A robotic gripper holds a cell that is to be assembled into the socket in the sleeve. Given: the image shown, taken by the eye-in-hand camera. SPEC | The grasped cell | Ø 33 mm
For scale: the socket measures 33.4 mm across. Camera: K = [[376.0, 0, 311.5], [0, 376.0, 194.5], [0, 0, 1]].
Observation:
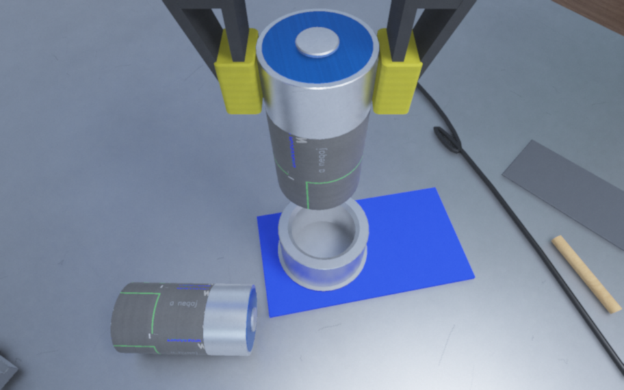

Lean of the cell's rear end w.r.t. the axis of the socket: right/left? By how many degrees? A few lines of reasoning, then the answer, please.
Tip at [318, 175]
50 mm back along its center line: [317, 77]
If it were straight, that would be at [320, 74]
The difference has a component of 3.2 px left
At about 3.44 px/mm, that's 3.2 / 3.44 = 0.9 mm
Its rear end leans asin(0.9 / 50) = 1° that way, so its tip points right
=> Left, 1°

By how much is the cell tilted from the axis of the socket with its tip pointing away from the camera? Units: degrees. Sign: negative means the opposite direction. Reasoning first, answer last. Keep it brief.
If it were straight, the cell would be seen about 36° from end-on
It's seen about 35° from end-on
Its rear end leans 36 - 35 = 1° toward the camera, so its tip points away from the camera
=> 1

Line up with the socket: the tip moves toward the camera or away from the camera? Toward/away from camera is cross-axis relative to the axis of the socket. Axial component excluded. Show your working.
Tip at [318, 175], socket at [323, 226]
Gap along the axis ≈ 49.5 mm
Pushed straight in, it lands at [317, 231]
Its miss has a component of 5.6 px toward the camera
Scale that way ≈ 1.72 px/mm
Offset = 5.6 / 1.72 = 3.3 mm
=> Away

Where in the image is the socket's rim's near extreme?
[322, 256]

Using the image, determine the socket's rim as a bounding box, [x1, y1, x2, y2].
[291, 199, 355, 256]

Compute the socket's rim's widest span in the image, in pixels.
64 px

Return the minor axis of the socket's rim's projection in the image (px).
57 px

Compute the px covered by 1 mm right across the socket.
1.9

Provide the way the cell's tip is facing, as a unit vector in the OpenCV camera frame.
[0.02, 0.52, 0.85]
